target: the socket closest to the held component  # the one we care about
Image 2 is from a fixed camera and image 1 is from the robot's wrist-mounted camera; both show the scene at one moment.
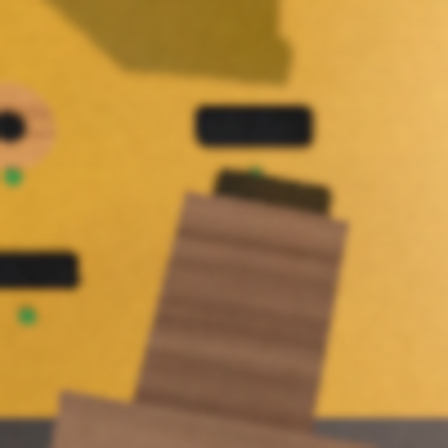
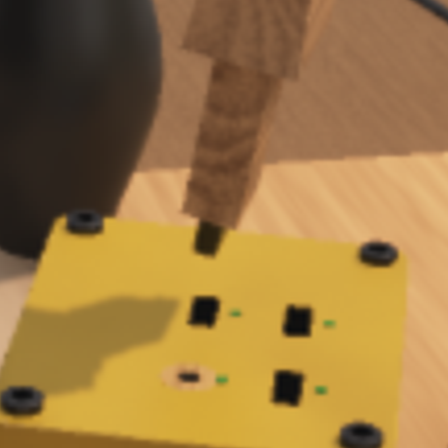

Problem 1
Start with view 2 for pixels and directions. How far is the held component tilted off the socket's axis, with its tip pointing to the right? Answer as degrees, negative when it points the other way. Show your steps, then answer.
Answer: Tip at (211, 240)
30 mm back along its center line: (245, 85)
If it were straight, that would be at (223, 71)
The difference has a component of 23.0 px to the right
At about 6.32 px/mm, that's 23.0 / 6.32 = 3.6 mm
Its back end leans asin(3.6 / 30) = 7° that way, so its tip points to the left
So: -7
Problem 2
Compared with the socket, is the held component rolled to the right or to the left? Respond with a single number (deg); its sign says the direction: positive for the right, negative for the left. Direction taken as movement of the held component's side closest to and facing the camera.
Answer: -8
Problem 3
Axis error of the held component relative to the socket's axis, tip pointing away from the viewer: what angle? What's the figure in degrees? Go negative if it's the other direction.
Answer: 7
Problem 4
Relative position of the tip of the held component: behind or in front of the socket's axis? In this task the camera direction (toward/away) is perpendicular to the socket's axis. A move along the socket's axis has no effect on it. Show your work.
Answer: View 2: tip at (211, 240), socket at (204, 311)
View 1: tip at (273, 193), socket at (254, 126)
Let g be the gap along the axis, d the offset away from view 2's camera, and s the offset to the right in view 2
s ≈ 0.2 mm
In view 2 it looks 11.8 mm out along the axis: 0.89 g + 0.46 d = 11.8
In view 1 it looks 2.0 mm across the axis (right is positive): 0.99 d + 0.14 s = 2.0
Solving: g = 12.2 mm, d = 2.0 mm
So: behind
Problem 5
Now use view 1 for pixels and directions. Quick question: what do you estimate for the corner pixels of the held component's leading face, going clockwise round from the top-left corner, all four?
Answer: (219, 164), (333, 186), (327, 221), (214, 200)
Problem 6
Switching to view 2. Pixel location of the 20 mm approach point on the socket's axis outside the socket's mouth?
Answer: (212, 202)
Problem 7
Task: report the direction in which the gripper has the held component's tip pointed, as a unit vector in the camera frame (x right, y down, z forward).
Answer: [-0.19, 0.83, 0.52]
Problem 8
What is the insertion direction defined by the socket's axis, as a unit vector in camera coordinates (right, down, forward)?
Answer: [-0.07, 0.91, 0.42]
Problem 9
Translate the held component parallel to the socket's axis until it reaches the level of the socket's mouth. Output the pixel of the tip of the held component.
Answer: (206, 305)
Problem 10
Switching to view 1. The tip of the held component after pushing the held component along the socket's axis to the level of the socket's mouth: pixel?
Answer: (276, 127)
